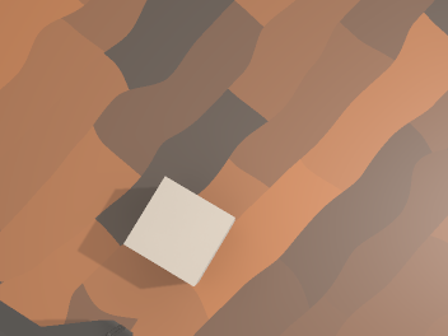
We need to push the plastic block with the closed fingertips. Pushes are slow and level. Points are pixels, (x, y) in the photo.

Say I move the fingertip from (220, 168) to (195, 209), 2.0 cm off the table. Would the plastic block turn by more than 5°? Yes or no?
No
